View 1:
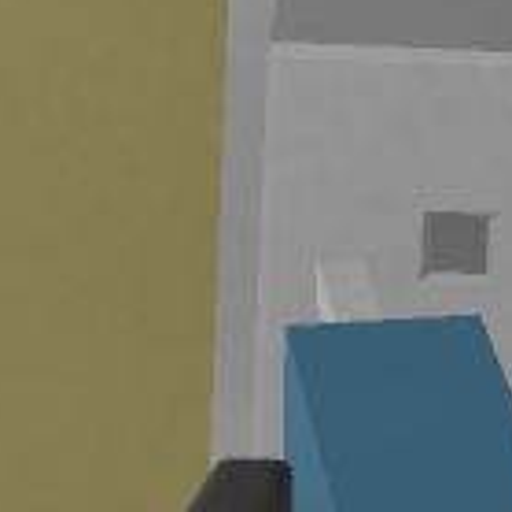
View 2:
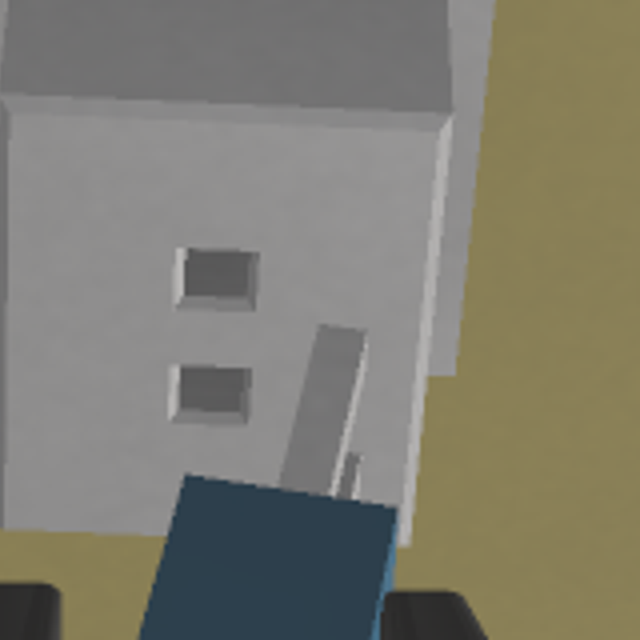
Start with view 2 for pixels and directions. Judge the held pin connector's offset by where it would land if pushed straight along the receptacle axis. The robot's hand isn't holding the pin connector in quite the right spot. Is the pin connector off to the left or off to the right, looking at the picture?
It's off to the right.
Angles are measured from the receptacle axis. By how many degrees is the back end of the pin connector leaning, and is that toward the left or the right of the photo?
10°, toward the left.
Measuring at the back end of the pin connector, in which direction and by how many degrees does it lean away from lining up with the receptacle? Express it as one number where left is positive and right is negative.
+10°
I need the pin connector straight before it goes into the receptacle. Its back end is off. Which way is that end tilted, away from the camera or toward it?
Toward the camera.
